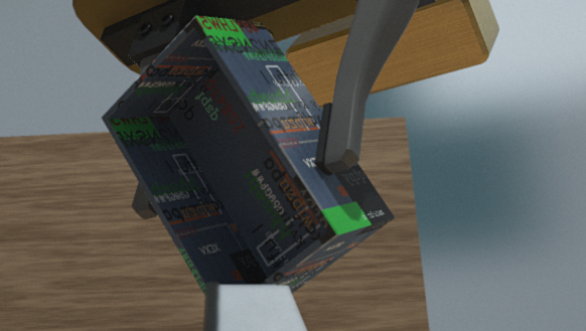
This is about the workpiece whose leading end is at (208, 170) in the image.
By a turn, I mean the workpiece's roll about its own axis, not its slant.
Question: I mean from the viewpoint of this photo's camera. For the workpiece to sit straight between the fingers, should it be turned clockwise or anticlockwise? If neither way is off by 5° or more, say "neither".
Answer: clockwise

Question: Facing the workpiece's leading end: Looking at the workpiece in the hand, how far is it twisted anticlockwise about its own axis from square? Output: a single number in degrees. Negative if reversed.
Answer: 23

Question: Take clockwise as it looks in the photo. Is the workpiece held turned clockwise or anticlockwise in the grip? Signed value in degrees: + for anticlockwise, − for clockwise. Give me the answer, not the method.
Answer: 23
